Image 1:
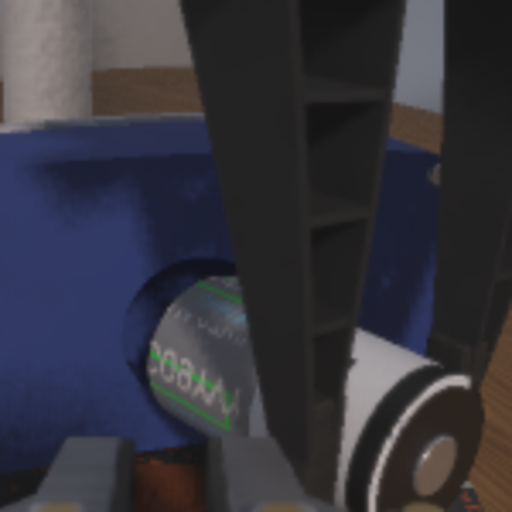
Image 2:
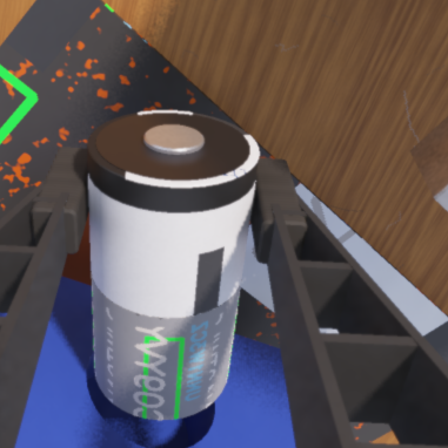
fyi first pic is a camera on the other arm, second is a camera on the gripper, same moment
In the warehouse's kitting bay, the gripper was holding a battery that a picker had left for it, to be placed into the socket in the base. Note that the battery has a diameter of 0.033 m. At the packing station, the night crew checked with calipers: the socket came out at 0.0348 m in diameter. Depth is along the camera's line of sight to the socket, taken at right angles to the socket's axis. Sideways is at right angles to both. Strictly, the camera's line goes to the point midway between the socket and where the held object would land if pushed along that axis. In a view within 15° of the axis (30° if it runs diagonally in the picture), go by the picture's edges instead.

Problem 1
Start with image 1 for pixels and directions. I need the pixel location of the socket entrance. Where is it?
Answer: (196,330)
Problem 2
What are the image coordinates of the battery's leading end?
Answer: (208,348)
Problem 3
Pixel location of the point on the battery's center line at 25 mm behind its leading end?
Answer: (289,388)
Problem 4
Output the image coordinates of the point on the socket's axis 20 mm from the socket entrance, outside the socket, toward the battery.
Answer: (228,366)
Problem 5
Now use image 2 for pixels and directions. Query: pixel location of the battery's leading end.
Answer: (161,364)
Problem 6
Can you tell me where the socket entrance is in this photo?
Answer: (152,386)
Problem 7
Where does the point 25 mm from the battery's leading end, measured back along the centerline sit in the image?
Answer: (166,286)
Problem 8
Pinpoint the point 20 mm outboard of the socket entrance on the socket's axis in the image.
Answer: (184,333)
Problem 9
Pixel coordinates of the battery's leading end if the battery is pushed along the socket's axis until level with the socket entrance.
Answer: (151,381)
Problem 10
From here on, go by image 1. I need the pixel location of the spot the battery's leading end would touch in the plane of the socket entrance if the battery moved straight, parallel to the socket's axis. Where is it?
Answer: (198,336)
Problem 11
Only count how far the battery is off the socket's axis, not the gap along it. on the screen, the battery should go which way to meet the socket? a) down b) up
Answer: b
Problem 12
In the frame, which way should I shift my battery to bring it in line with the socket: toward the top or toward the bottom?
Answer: top
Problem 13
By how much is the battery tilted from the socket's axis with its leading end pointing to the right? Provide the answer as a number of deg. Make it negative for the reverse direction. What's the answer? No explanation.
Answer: -20
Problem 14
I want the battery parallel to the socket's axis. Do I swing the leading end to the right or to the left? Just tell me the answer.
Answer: Right
